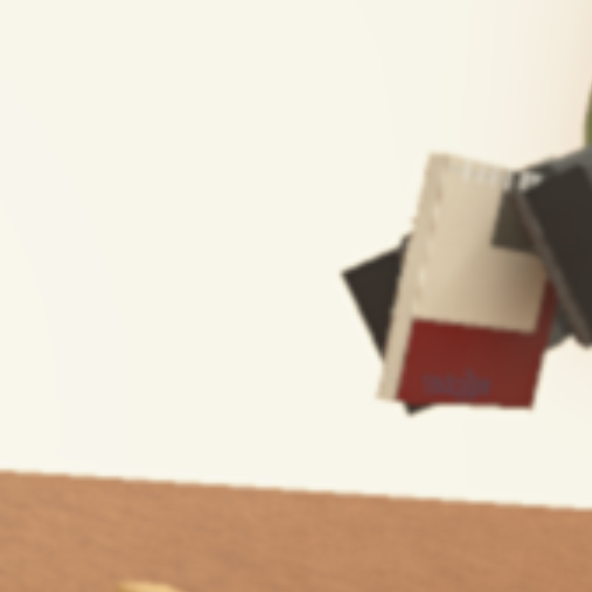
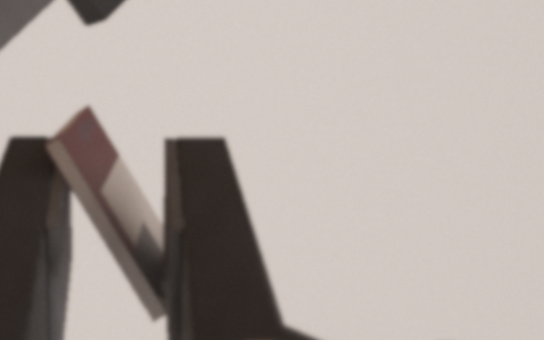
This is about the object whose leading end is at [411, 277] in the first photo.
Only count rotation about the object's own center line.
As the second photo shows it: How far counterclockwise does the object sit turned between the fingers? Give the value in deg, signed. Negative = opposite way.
31
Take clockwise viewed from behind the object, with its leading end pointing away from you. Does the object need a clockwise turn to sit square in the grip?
Yes
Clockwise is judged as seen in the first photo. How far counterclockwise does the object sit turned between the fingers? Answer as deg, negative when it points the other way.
-31
